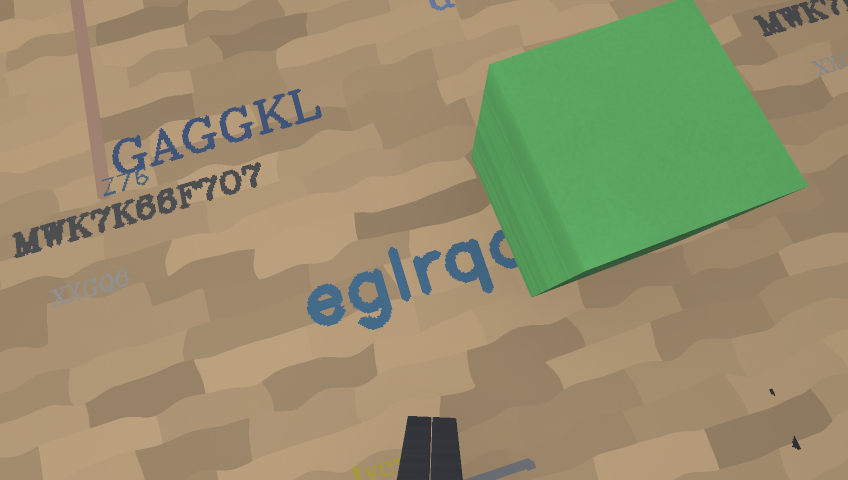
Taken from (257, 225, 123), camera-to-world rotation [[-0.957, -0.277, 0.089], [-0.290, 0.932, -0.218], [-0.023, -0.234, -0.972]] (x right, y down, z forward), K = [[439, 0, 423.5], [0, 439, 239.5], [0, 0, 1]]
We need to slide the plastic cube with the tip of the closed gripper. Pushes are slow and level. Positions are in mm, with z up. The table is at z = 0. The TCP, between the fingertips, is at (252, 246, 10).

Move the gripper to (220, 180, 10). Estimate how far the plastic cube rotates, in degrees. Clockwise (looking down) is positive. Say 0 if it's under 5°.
-25

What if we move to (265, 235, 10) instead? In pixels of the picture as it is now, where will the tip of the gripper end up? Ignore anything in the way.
(393, 374)
